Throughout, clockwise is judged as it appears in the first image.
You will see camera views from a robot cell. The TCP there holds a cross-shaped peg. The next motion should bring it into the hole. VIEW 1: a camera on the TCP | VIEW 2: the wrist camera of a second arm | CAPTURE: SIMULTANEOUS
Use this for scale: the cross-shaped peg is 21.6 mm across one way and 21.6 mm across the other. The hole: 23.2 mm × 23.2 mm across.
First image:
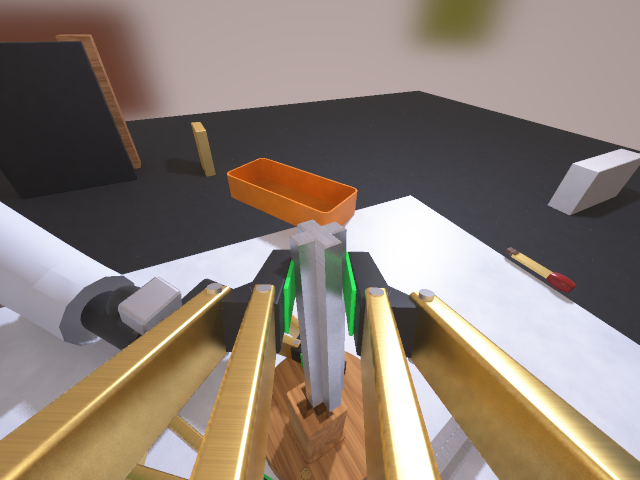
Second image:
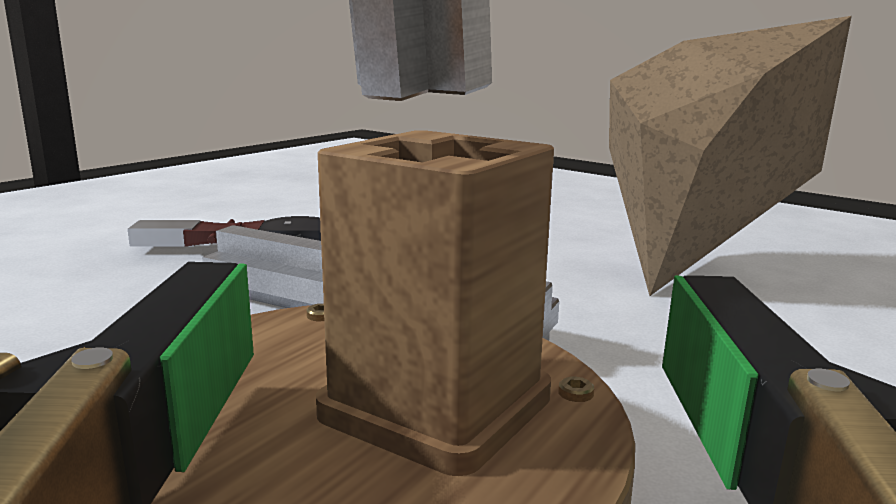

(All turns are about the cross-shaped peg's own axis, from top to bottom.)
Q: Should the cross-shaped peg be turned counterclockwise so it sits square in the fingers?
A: No
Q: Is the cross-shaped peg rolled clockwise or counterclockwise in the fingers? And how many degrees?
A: Counterclockwise, 31.8°
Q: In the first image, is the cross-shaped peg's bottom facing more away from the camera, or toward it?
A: Away
